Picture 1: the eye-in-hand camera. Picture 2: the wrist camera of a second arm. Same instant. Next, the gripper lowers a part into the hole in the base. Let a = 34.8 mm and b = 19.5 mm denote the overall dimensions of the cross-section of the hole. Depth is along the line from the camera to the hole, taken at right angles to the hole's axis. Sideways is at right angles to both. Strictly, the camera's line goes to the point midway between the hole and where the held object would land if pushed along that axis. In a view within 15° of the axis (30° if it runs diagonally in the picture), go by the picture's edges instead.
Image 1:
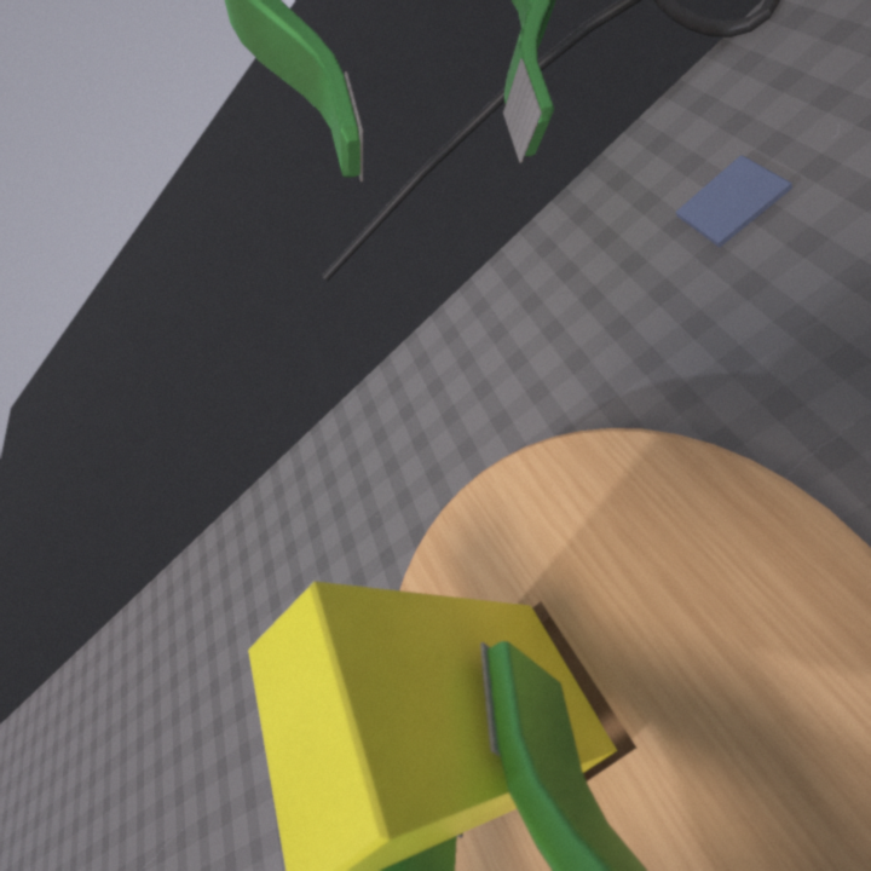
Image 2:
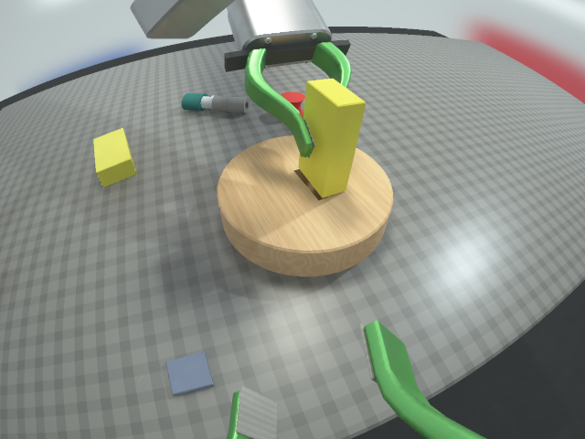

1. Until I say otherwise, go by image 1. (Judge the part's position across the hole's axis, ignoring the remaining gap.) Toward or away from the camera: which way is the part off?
Away from the camera
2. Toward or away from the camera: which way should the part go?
Toward the camera
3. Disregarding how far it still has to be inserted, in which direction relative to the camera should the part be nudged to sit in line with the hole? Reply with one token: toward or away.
toward
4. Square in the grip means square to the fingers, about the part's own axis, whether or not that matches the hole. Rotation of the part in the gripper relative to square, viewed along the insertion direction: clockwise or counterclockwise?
Counterclockwise
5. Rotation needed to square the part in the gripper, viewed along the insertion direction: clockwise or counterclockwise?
Clockwise
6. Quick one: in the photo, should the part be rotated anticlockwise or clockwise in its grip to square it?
It should be rotated clockwise in its grip.
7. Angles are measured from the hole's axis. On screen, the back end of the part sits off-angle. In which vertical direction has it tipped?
Up
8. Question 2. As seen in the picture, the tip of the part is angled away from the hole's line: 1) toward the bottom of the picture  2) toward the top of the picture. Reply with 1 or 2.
1
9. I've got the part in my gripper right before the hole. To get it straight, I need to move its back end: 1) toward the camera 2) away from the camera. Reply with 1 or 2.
1
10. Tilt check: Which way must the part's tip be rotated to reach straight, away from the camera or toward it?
The tip must be rotated 3° away from the camera.
